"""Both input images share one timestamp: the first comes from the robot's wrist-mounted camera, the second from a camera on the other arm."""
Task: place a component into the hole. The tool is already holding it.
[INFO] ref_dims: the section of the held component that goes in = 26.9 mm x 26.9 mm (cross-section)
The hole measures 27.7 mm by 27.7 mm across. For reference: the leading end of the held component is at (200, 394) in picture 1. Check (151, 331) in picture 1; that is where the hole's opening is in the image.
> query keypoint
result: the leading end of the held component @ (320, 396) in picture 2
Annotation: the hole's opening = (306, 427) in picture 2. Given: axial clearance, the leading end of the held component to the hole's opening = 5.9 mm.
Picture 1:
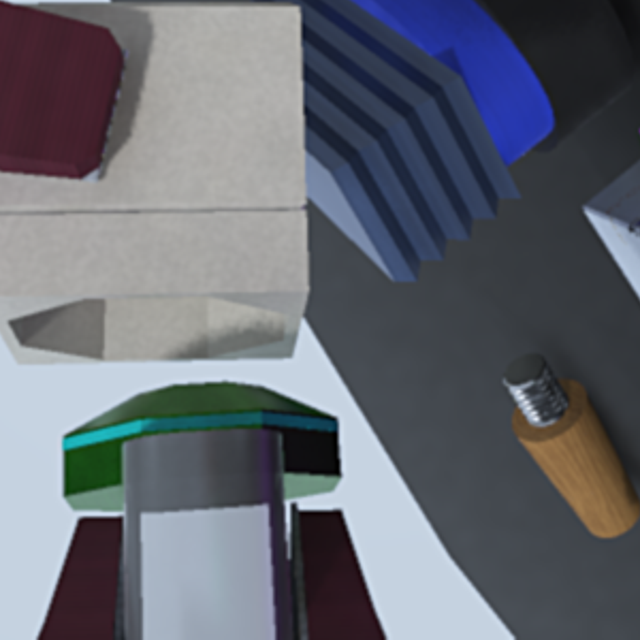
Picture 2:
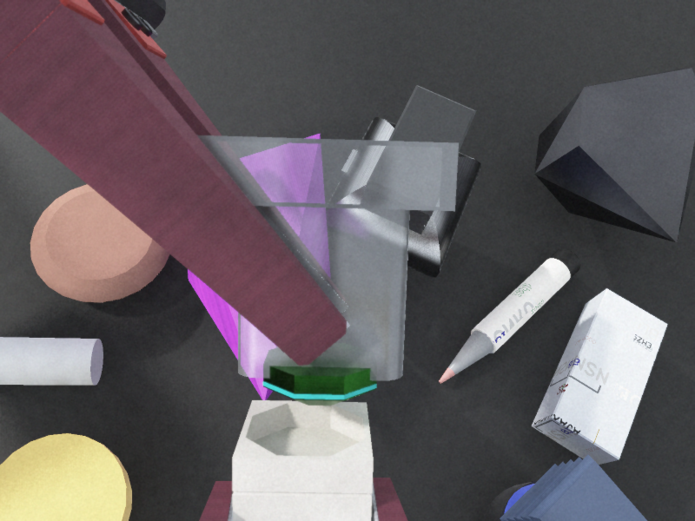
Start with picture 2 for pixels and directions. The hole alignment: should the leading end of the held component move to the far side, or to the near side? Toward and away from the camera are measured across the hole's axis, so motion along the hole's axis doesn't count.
Near side
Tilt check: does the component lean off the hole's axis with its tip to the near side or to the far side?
Near side
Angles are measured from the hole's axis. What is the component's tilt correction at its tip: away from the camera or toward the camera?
The tip needs 2° away from the camera.
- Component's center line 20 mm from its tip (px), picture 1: (208, 603)
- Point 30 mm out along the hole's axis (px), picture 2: (308, 306)
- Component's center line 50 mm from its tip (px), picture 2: (324, 193)
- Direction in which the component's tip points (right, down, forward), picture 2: [-0.03, 0.99, 0.15]
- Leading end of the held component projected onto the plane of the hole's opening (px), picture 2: (319, 418)
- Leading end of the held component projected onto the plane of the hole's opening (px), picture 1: (200, 336)
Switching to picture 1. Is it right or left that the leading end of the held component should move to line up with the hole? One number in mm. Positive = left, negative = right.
5.1
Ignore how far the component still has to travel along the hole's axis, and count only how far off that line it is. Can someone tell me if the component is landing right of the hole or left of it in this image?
It's landing right of it.
